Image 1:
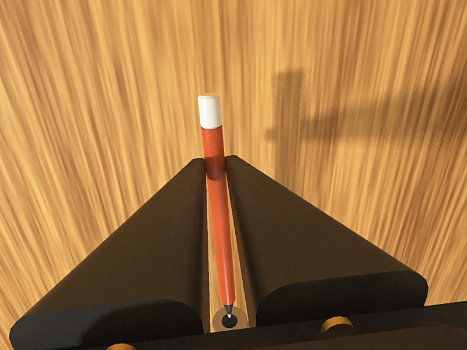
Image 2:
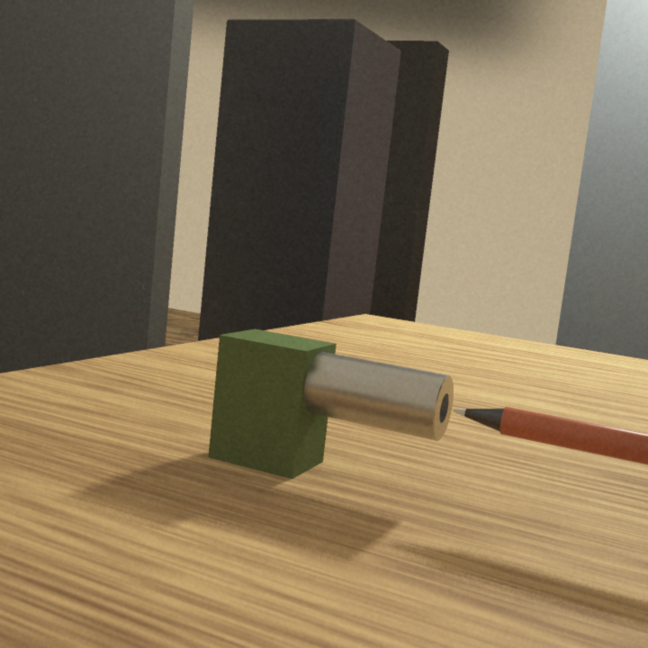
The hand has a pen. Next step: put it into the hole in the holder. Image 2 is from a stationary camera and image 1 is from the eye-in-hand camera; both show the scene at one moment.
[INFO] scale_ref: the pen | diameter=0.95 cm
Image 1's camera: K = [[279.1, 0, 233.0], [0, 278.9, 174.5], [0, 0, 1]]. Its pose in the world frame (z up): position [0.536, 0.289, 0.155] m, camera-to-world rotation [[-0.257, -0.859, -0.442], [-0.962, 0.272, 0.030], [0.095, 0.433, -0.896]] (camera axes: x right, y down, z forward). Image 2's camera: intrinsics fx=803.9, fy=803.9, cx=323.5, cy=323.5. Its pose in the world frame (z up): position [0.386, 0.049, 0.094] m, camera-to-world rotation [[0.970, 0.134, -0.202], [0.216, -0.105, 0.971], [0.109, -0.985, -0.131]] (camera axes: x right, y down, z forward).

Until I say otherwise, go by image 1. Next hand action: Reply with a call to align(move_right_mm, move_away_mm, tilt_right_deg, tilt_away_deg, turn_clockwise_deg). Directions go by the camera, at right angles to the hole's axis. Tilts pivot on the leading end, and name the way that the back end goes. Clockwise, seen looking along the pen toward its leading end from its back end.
align(-0.3, 0.0, 0, 0, 0)
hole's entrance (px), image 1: [229, 320]
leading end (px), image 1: [229, 317]
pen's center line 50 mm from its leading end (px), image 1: [224, 258]
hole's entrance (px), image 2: [444, 408]
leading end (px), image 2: [453, 410]
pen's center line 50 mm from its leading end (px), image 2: [606, 440]
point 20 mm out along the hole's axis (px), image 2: [502, 419]
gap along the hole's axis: 3.3 mm
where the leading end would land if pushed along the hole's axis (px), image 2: [444, 408]
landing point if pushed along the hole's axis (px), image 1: [230, 320]
